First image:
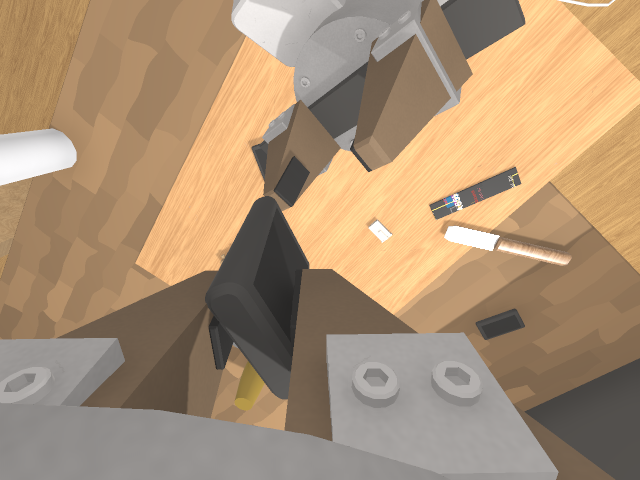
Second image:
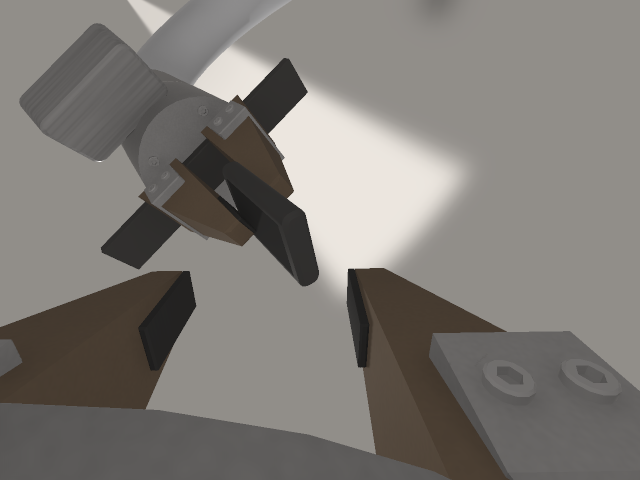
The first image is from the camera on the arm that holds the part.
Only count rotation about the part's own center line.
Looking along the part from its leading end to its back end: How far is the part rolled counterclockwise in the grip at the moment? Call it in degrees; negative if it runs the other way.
-23.7
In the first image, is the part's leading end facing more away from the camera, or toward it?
away
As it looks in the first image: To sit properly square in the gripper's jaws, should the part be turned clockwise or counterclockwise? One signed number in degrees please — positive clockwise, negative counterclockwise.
23.7
